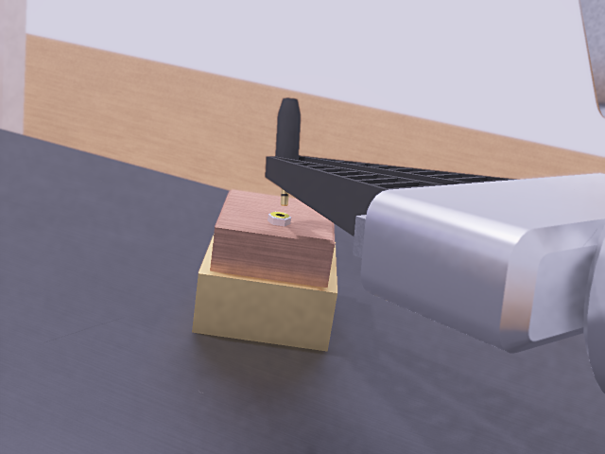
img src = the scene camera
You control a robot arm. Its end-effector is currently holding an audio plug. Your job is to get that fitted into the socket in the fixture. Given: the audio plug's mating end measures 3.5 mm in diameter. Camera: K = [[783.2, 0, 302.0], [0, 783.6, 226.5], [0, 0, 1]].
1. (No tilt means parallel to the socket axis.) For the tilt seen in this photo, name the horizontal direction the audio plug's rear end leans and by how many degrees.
Left, 5°
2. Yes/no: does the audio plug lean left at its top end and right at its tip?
yes
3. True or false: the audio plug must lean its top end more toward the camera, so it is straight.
True
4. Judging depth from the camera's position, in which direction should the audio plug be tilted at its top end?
Toward the camera's position
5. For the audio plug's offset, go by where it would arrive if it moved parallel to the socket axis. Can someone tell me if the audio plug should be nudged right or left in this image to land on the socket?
It should be nudged left.
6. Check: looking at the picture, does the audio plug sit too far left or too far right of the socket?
Too far right
